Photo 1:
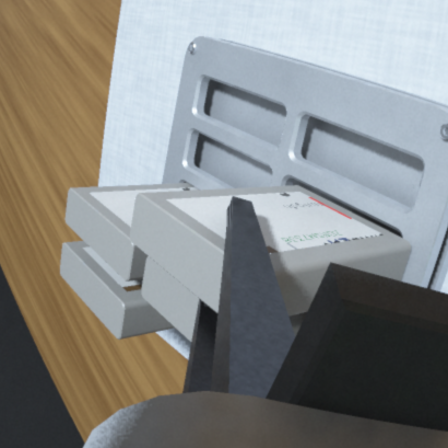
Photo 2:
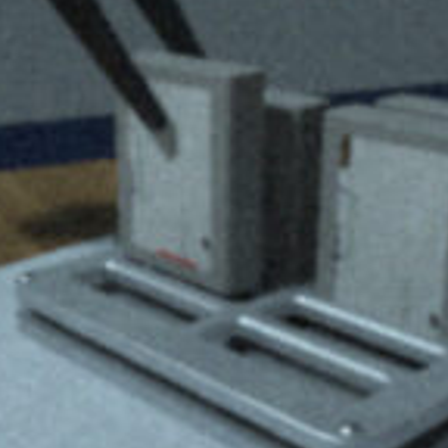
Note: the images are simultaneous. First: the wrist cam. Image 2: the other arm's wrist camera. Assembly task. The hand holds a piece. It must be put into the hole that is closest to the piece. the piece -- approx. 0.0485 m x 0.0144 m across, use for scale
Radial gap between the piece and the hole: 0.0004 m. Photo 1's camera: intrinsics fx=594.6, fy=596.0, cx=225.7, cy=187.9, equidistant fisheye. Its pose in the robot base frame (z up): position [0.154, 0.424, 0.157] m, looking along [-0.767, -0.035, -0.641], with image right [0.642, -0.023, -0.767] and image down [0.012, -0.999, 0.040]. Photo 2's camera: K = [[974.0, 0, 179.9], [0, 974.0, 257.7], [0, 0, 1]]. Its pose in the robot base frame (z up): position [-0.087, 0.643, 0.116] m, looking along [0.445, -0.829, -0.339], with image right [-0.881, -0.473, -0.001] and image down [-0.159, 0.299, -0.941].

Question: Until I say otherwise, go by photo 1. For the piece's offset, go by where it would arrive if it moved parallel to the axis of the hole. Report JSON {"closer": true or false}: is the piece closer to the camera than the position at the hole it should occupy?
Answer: {"closer": true}

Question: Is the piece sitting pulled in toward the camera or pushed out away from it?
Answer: Pulled in toward the camera, 4.1 mm.

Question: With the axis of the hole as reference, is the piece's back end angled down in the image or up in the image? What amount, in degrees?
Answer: 0 deg

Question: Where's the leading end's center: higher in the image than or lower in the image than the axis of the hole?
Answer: lower

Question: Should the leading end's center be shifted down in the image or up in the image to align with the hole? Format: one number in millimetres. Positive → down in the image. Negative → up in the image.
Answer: -2.7

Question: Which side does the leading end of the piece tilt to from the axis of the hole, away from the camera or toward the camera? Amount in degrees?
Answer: 0 deg

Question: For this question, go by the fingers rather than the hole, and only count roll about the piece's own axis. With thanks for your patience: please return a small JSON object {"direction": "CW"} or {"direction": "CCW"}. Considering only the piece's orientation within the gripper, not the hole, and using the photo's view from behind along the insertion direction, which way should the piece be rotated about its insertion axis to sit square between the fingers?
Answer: {"direction": "CW"}

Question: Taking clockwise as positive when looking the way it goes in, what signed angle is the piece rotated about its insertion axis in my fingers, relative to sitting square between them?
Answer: -8°
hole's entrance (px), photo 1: (333, 225)
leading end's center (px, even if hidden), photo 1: (344, 232)
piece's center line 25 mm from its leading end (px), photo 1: (287, 240)
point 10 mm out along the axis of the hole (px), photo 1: (312, 228)
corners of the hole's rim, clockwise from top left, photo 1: (285, 175), (402, 234), (387, 282), (275, 217)
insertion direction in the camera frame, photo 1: [0.77, -0.04, 0.64]
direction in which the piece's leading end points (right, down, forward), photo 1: [0.77, -0.04, 0.64]
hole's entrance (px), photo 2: (197, 273)
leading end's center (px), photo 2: (187, 267)
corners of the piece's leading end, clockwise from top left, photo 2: (119, 253), (152, 243), (261, 283), (227, 296)
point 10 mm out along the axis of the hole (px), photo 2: (197, 240)
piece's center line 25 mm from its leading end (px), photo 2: (187, 186)
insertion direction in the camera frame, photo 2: [0.00, 0.94, 0.34]
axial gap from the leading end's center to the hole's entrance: 0.2 mm
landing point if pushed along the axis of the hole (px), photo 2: (187, 268)
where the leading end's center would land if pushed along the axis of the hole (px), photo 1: (344, 232)

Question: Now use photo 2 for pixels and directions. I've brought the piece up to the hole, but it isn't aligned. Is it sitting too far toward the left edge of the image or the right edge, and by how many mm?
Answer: The left edge, 3.0 mm
